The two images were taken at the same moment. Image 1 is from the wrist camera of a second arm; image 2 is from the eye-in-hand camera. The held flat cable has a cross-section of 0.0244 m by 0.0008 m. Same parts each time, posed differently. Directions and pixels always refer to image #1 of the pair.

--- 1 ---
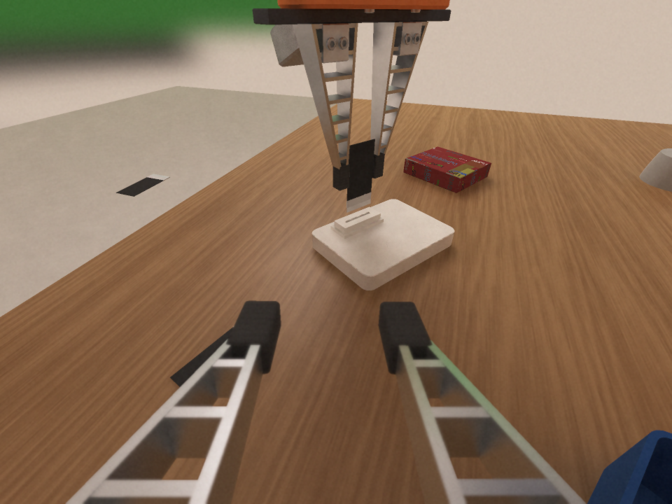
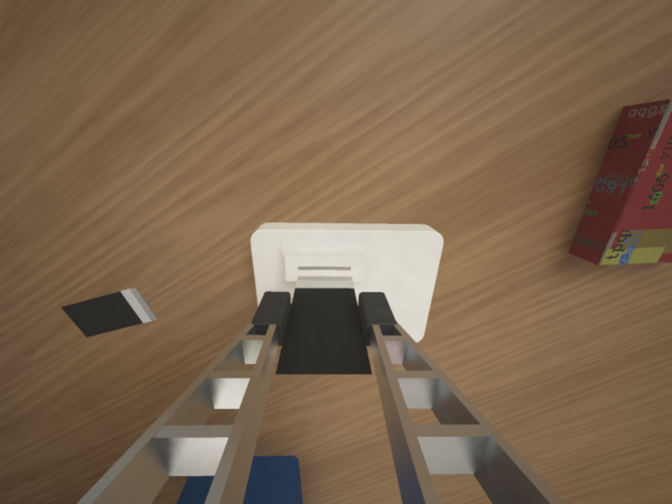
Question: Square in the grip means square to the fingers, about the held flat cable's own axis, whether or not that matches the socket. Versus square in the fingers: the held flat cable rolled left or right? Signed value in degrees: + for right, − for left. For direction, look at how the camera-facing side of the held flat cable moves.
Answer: 0
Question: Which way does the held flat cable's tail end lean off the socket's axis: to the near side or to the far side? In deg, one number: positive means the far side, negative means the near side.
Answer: 0
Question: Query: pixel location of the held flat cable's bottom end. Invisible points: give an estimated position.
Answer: [358, 207]

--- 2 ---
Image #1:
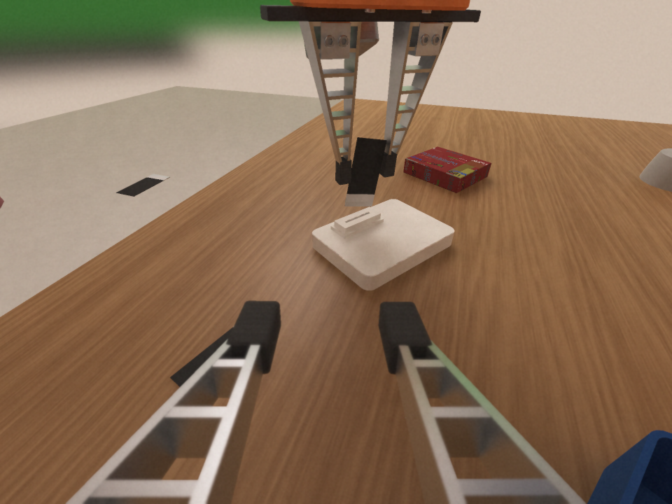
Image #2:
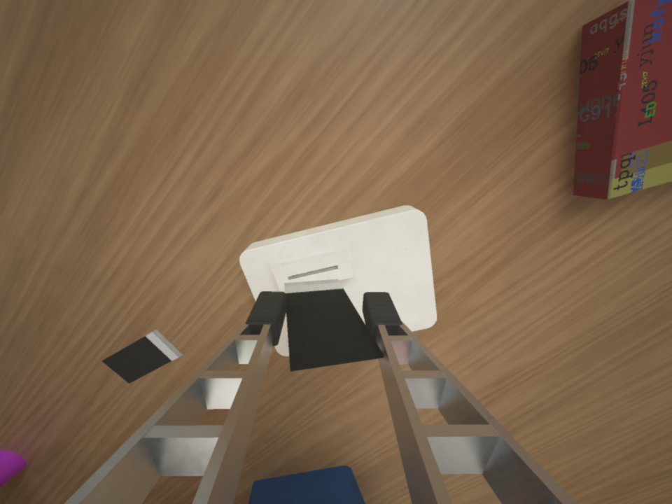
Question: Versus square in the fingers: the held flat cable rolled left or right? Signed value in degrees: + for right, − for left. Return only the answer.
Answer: 0
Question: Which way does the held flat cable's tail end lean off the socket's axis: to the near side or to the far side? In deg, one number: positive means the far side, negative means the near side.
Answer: 9
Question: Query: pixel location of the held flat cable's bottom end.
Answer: [358, 206]

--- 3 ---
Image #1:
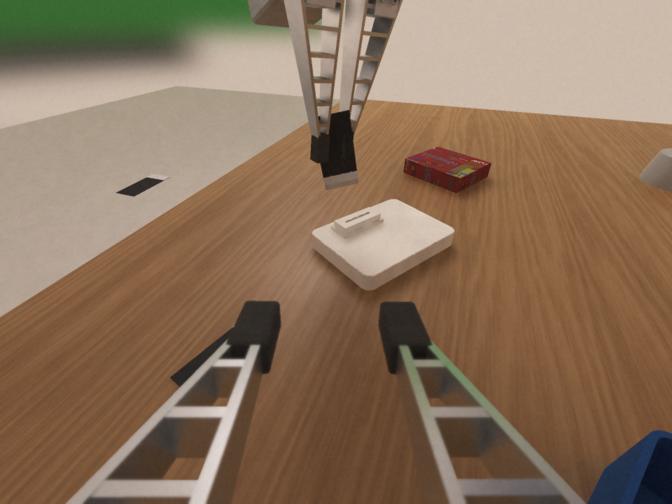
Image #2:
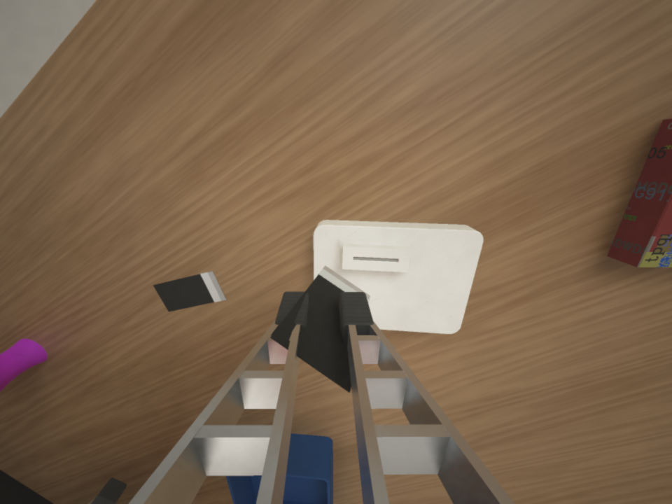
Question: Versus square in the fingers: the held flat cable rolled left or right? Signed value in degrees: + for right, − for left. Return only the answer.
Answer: -30
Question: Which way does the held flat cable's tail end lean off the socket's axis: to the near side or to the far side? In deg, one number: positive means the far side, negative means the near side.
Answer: -5
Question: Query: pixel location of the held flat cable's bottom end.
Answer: [342, 186]

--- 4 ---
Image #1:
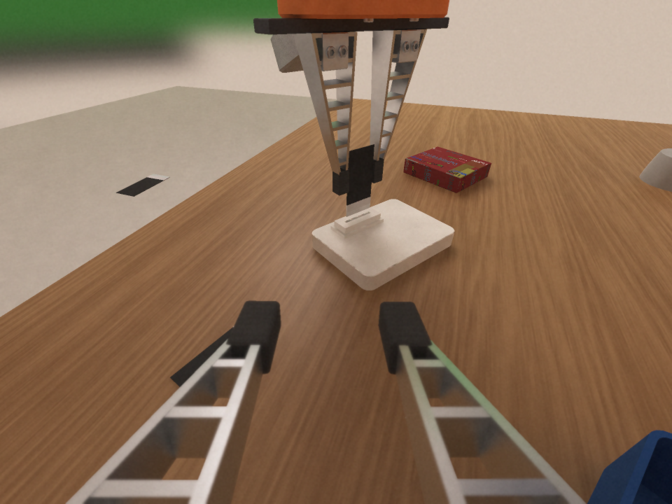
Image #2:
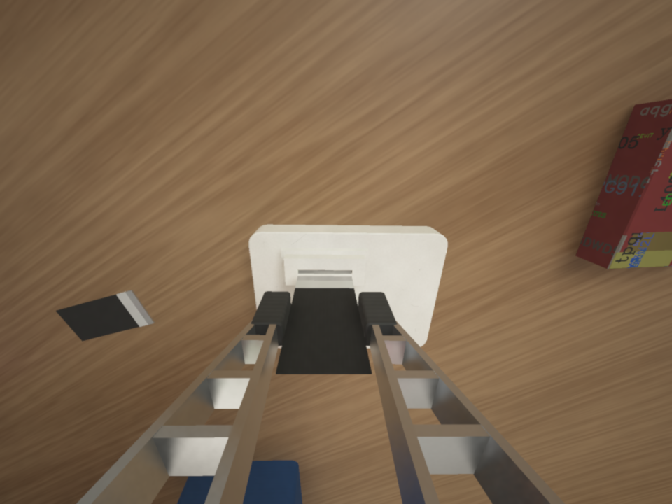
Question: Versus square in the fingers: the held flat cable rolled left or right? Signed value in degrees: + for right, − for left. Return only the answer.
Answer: 0
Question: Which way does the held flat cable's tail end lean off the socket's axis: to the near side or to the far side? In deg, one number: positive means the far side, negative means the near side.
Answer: 0
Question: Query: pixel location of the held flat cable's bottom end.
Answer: [358, 212]
